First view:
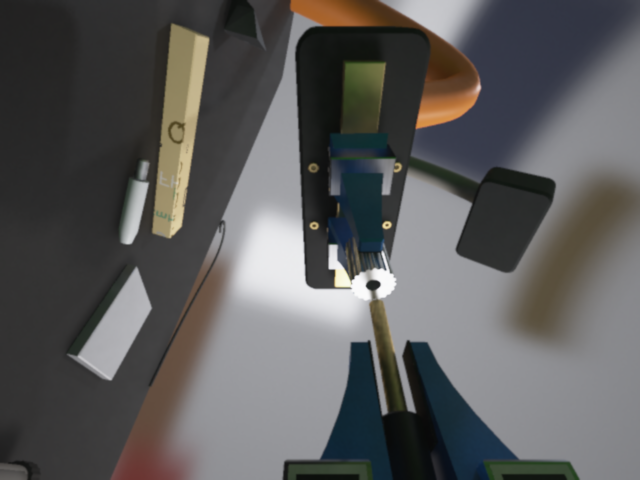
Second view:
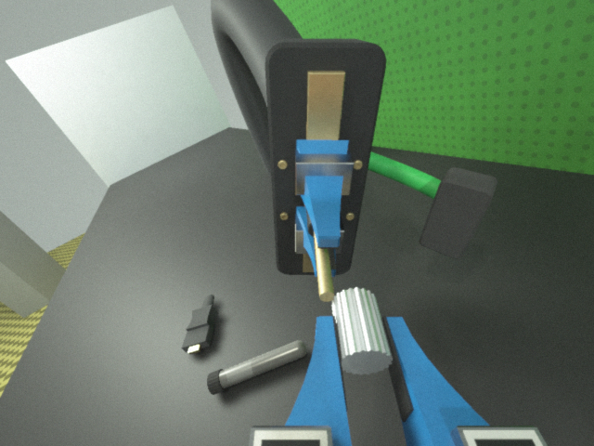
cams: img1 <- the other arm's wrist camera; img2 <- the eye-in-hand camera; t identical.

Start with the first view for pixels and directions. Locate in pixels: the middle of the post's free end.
[376, 304]
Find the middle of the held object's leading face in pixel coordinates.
[373, 285]
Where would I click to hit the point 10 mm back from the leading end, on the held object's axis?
[368, 265]
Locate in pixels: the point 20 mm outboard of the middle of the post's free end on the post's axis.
[369, 267]
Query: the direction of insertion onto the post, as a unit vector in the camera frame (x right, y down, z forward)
[0.00, 0.61, -0.80]
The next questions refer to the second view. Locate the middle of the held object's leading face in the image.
[353, 301]
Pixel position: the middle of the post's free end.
[327, 296]
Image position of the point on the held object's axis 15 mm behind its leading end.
[361, 341]
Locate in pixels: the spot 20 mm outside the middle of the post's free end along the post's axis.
[333, 351]
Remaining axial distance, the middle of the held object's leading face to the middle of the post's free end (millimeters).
0.3 mm
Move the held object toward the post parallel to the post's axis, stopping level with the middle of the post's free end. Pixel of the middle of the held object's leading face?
[353, 300]
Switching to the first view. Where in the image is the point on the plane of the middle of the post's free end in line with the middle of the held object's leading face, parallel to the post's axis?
[373, 285]
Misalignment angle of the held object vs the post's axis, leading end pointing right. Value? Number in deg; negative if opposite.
1
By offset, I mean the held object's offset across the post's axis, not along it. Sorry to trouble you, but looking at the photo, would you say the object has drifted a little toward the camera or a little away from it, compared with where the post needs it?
toward
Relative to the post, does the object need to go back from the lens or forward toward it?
Back from the lens, 9.9 mm.
